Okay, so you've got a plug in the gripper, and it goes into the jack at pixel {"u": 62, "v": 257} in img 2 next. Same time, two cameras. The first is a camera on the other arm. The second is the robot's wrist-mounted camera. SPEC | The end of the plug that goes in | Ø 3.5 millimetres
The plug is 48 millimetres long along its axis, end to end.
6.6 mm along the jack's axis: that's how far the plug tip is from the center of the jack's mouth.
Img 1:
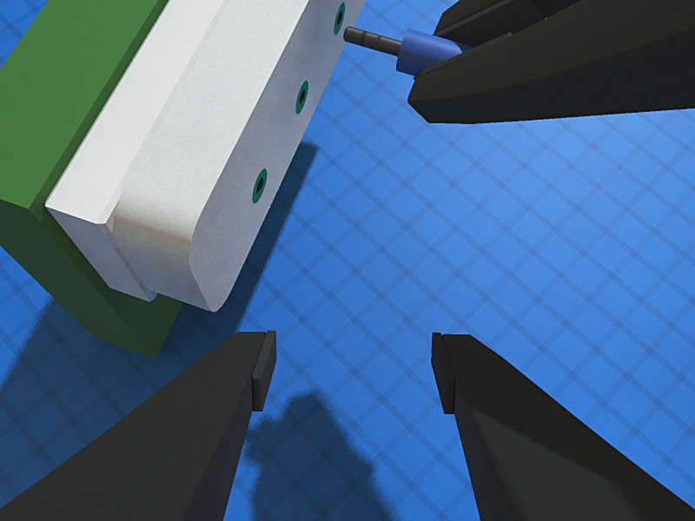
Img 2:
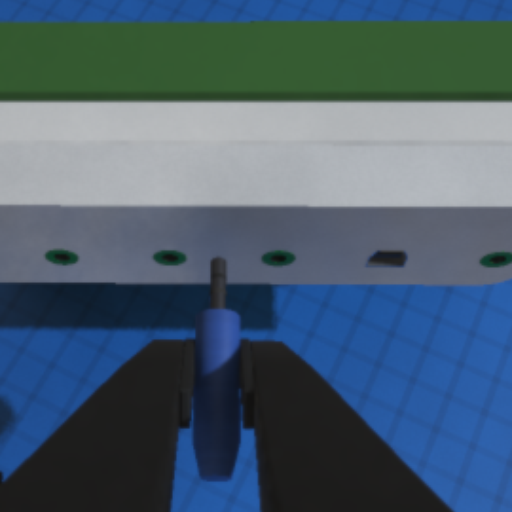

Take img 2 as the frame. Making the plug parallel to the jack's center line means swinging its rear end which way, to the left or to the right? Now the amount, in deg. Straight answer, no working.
0°
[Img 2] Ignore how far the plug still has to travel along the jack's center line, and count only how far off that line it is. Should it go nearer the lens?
No
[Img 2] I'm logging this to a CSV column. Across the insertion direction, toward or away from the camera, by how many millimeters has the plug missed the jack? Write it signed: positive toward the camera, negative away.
17
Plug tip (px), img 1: (344, 33)
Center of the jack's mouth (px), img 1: (259, 185)
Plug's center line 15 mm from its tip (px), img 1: (406, 51)
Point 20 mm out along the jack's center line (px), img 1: (342, 212)
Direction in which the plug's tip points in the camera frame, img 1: [-0.94, -0.32, 0.13]
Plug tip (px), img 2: (218, 259)
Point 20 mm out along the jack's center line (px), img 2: (53, 334)
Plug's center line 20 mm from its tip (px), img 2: (217, 343)
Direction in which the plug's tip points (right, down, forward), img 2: [0.02, -0.89, 0.45]
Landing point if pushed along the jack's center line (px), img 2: (218, 233)
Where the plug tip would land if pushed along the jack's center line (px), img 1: (318, 25)
